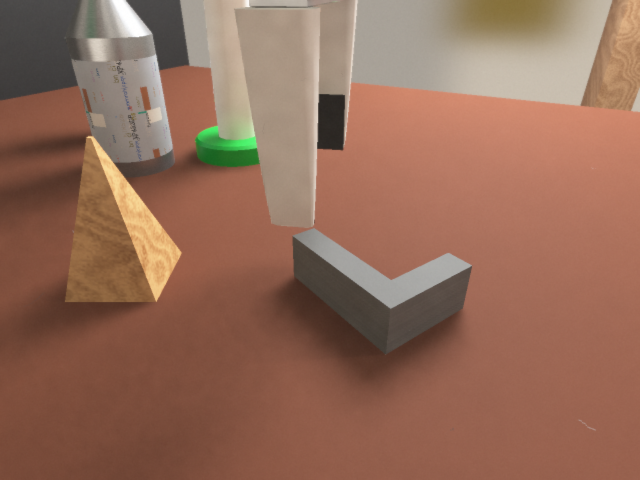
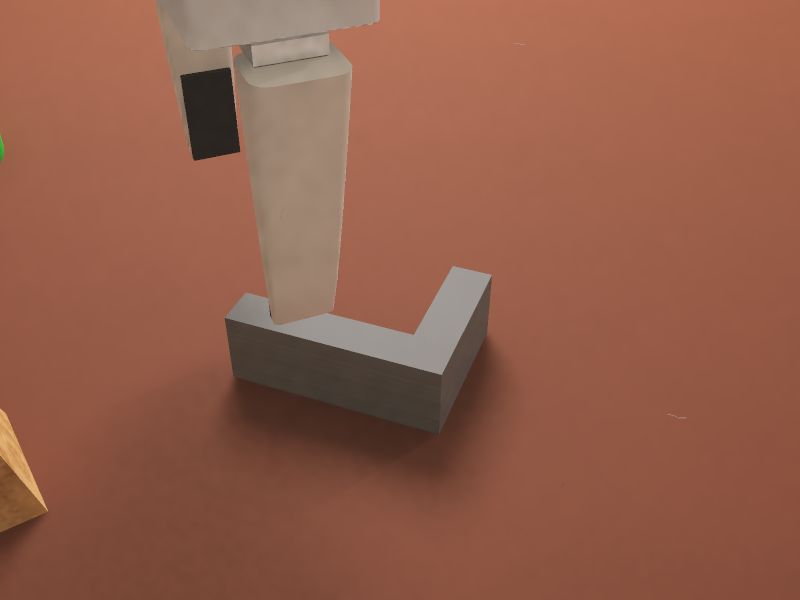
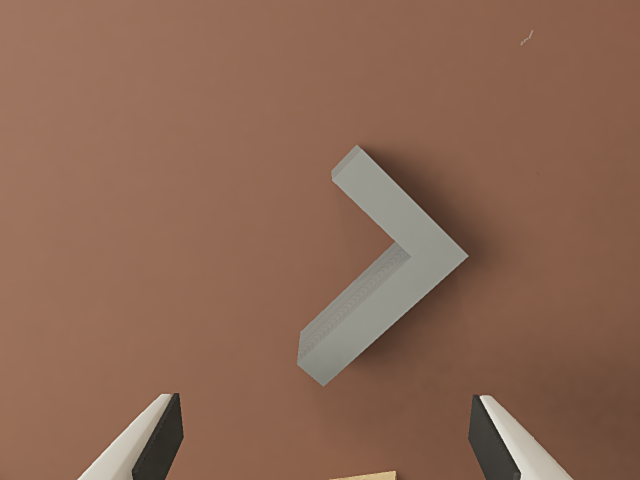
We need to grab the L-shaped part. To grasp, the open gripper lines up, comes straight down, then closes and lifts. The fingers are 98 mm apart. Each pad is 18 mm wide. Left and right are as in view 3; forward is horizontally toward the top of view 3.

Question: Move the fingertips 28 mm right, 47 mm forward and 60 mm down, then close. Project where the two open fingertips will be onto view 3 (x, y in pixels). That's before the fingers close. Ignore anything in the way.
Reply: (278, 237) and (500, 237)

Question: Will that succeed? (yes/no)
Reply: yes

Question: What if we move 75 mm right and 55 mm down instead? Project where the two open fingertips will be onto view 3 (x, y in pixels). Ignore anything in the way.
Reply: (381, 337) and (595, 338)

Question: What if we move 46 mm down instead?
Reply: (214, 346) and (436, 347)

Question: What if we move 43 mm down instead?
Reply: (213, 350) and (438, 350)

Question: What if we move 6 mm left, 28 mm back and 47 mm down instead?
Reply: (205, 399) and (418, 400)

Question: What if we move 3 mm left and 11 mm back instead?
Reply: (176, 442) and (458, 444)

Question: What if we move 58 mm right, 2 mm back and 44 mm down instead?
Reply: (345, 352) and (569, 353)
